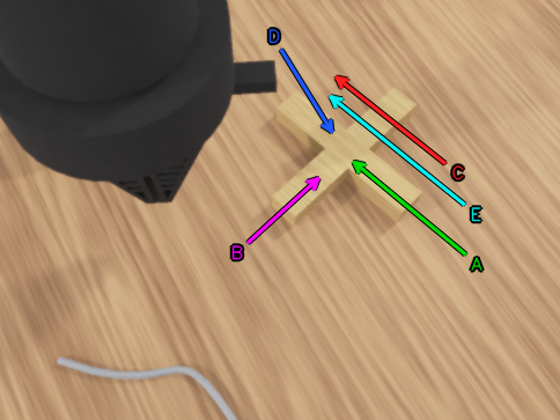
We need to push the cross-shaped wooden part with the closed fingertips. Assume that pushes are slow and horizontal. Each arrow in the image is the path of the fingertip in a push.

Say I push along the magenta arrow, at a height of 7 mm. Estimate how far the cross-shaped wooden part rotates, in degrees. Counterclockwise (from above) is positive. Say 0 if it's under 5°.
0
